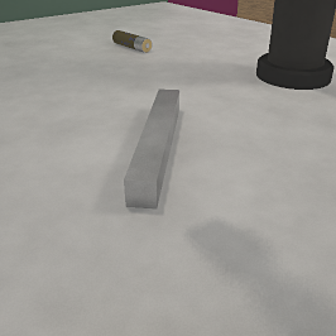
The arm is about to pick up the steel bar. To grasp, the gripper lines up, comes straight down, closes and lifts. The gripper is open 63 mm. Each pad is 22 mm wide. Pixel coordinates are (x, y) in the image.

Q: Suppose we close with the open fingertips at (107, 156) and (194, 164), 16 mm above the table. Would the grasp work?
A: Yes.
